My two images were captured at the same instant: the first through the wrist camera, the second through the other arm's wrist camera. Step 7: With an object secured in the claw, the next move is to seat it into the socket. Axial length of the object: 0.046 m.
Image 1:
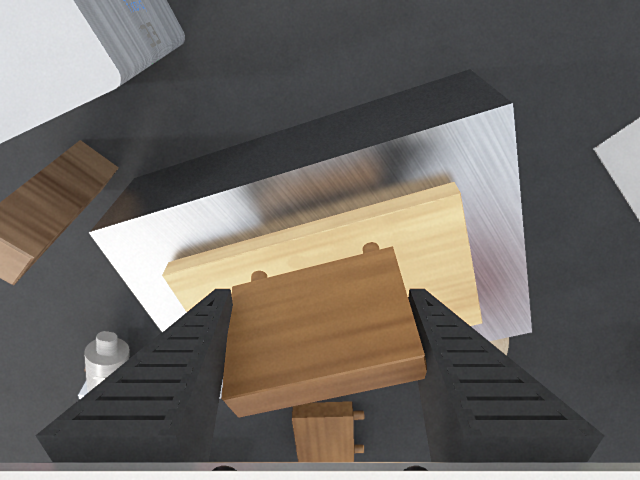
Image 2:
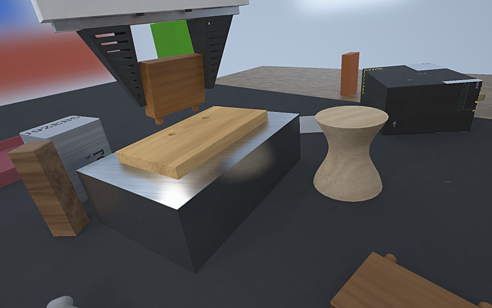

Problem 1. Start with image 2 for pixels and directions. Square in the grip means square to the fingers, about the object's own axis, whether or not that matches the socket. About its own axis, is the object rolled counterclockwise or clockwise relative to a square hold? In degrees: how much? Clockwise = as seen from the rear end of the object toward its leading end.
16 degrees counterclockwise
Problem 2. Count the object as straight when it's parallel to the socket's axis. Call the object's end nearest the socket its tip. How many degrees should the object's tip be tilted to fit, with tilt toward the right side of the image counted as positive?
7°
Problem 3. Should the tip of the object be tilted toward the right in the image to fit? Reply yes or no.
yes
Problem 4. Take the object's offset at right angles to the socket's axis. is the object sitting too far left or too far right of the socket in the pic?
too far left
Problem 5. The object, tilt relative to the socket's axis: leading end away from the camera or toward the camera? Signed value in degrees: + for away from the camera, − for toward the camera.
6
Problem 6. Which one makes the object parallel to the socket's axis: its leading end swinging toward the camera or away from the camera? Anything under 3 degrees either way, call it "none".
toward
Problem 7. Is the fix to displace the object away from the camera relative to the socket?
No
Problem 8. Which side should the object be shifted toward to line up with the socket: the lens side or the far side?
the lens side
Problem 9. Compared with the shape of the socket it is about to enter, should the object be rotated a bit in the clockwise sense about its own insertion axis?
No
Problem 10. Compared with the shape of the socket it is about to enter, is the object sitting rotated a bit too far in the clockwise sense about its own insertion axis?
Yes
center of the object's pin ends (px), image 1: (313, 261)
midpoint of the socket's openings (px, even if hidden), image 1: (325, 270)
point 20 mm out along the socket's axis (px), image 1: (326, 309)
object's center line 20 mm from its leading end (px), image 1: (318, 308)
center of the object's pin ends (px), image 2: (178, 116)
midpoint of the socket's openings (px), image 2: (189, 125)
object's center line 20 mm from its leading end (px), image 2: (176, 92)
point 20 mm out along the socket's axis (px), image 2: (184, 101)
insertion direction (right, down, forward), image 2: [0.11, 0.89, 0.43]
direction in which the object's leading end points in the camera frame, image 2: [-0.04, 0.87, 0.50]
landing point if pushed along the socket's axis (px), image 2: (180, 124)
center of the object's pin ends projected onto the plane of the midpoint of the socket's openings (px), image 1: (314, 249)
